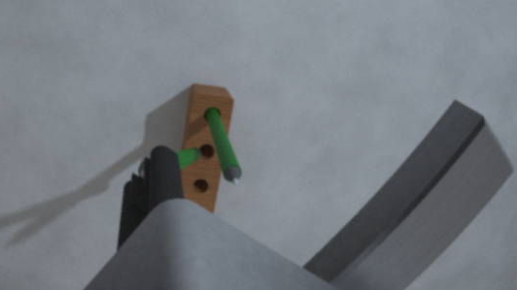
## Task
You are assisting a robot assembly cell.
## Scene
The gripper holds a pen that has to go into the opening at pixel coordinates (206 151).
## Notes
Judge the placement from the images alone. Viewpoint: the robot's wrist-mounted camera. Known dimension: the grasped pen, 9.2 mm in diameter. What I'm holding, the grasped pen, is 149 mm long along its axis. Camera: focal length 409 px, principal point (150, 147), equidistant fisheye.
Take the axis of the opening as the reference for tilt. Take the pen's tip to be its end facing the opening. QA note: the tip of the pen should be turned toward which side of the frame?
Left

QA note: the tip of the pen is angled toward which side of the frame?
Right

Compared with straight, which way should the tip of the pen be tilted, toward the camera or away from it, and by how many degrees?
Toward the camera, 18°

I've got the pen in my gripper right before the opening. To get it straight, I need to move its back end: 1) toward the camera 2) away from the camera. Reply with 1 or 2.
2

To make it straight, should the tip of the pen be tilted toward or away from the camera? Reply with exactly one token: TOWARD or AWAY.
TOWARD

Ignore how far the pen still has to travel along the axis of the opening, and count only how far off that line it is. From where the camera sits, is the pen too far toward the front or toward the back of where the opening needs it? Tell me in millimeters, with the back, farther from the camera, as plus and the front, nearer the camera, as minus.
-12.0 mm

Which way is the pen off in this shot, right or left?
It's off to the left.

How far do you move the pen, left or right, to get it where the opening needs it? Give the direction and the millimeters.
8.6 mm right

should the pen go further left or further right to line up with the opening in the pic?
further right
